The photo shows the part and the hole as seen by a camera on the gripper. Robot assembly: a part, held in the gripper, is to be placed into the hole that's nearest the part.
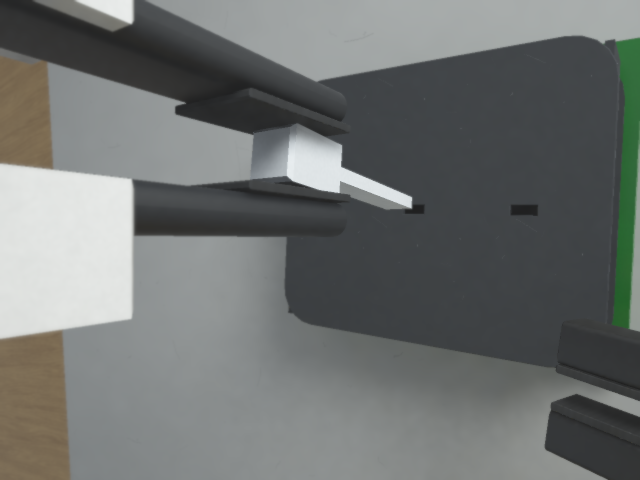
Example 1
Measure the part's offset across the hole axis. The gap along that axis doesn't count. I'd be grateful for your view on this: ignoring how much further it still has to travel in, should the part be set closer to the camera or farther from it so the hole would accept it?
farther
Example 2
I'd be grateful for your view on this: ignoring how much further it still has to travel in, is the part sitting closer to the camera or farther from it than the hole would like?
closer
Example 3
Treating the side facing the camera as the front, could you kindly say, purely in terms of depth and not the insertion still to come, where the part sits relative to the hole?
In front of it
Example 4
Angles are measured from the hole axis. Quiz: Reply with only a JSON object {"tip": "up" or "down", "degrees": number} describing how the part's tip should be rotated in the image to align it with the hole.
{"tip": "up", "degrees": 5}
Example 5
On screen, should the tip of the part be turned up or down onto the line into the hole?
up
